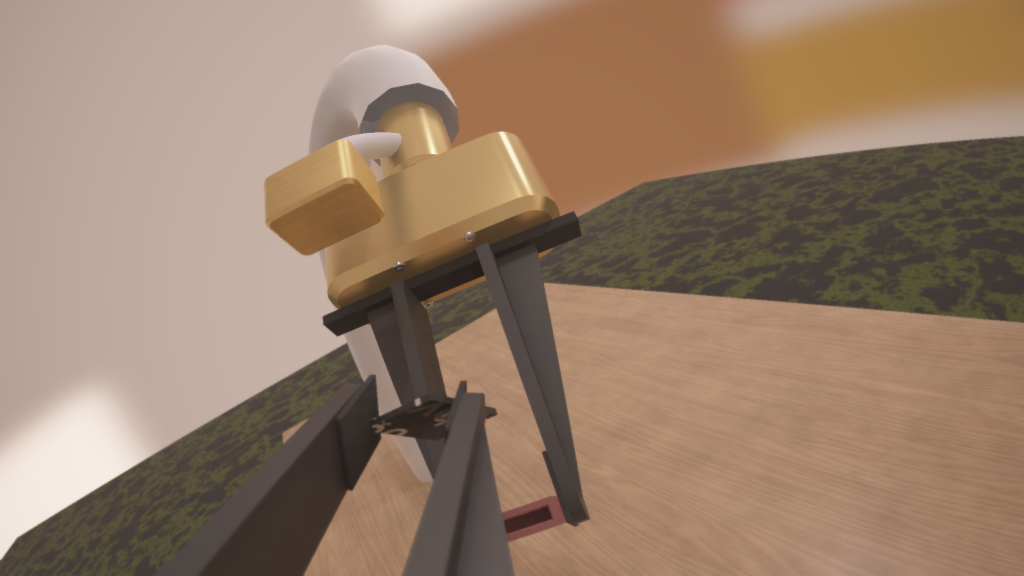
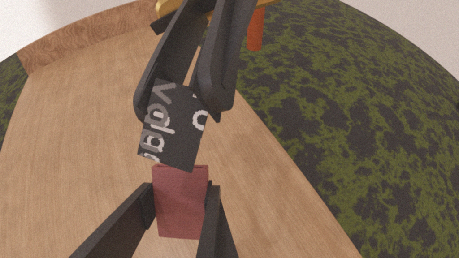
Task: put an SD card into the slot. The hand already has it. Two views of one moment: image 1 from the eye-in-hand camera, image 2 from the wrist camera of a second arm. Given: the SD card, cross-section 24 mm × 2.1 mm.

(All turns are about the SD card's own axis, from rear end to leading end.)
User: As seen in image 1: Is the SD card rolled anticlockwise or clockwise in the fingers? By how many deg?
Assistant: Anticlockwise, 21°
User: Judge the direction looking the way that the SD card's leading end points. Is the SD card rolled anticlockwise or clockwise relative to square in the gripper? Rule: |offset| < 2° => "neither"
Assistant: Anticlockwise
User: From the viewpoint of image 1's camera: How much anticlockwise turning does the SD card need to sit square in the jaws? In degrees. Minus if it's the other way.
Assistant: -21
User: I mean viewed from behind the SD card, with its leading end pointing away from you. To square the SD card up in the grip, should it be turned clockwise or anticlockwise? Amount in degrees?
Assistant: Clockwise, 21°
